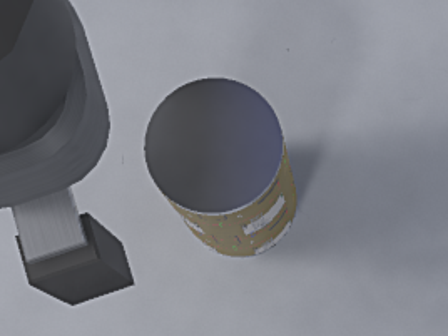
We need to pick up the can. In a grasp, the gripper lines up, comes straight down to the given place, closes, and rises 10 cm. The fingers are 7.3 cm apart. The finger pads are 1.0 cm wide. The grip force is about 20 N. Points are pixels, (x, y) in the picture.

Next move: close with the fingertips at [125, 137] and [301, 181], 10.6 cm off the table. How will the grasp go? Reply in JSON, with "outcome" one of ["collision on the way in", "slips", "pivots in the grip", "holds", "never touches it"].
{"outcome": "holds"}
